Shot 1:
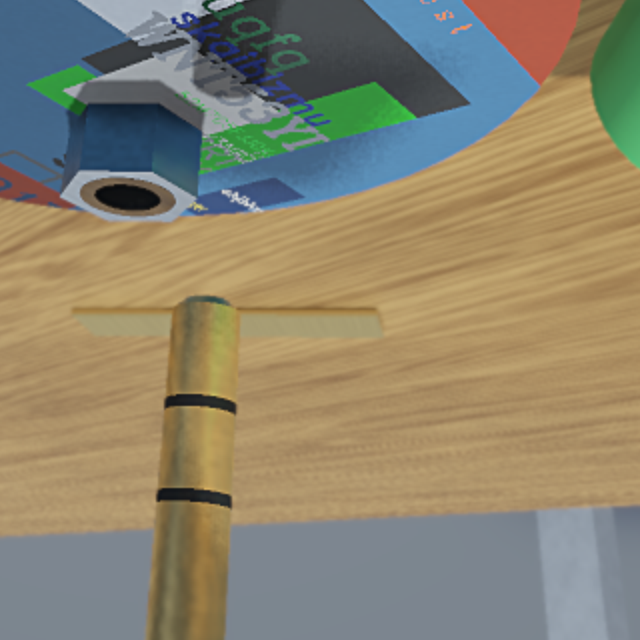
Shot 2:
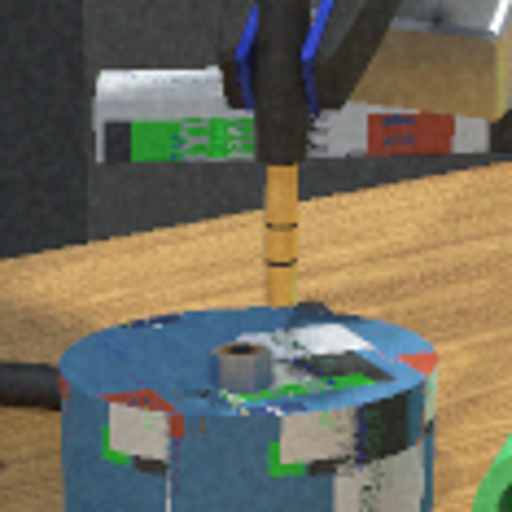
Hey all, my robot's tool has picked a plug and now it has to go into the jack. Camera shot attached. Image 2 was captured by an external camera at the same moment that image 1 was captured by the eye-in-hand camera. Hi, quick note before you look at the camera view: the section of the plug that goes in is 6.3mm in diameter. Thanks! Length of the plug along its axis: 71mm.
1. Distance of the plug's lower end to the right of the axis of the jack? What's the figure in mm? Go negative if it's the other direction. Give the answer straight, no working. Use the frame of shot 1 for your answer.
8.4
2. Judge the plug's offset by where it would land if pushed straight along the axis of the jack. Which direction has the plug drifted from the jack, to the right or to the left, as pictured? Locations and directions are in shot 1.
It has drifted to the right.
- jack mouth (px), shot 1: [127, 197]
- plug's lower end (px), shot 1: [207, 302]
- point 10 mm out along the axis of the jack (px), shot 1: [116, 296]
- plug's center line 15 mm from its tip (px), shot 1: [195, 475]
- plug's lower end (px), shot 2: [280, 306]
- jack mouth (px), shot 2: [241, 350]
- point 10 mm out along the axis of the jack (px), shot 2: [241, 303]
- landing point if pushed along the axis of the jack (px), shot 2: [280, 353]
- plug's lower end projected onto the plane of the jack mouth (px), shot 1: [213, 203]
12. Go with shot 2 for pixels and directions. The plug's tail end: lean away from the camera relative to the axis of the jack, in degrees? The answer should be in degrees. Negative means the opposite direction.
0
